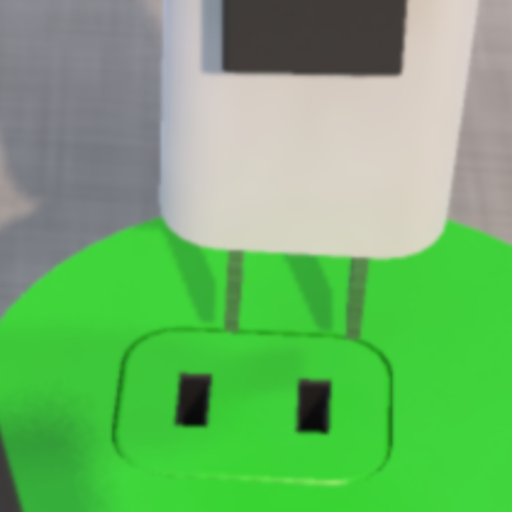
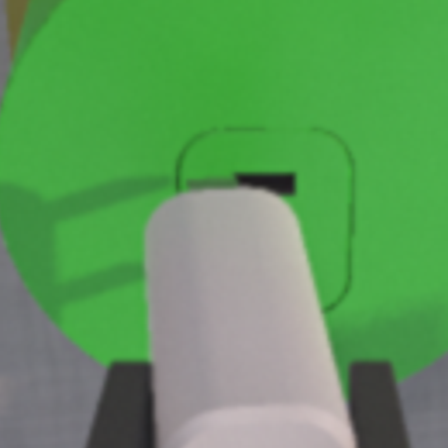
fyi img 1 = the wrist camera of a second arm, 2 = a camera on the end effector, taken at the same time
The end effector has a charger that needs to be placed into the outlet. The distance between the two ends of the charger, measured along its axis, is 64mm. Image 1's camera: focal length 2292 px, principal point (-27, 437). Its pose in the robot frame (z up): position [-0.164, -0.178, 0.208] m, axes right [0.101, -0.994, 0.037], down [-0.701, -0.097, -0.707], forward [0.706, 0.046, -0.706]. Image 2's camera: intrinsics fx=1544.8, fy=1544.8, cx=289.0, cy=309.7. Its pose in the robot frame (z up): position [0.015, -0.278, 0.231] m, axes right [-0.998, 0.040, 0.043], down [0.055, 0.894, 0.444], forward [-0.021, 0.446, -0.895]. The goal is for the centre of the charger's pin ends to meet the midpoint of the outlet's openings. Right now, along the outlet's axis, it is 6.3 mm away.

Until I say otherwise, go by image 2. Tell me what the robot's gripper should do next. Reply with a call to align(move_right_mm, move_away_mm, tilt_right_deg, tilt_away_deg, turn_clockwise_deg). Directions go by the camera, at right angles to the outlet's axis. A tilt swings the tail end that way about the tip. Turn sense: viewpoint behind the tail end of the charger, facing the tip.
align(7.0, 3.7, -4, 1, 0)
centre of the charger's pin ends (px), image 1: (292, 317)
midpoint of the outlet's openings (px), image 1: (253, 402)
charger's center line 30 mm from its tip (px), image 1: (310, 99)
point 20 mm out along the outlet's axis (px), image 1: (258, 258)
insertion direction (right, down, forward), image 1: [0.06, 0.72, 0.70]
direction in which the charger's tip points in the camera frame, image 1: [0.05, 0.66, 0.75]
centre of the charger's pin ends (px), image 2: (212, 226)
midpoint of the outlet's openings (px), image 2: (265, 226)
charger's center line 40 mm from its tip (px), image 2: (239, 397)
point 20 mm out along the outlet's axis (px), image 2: (270, 304)
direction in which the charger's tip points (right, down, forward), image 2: [-0.11, -0.51, 0.85]
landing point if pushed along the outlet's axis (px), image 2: (212, 203)
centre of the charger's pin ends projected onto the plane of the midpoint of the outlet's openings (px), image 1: (290, 360)
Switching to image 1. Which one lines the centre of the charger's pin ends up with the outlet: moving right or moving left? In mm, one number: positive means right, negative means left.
-4
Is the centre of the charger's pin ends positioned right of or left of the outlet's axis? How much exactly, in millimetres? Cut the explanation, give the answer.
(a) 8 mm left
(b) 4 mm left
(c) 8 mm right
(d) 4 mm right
d
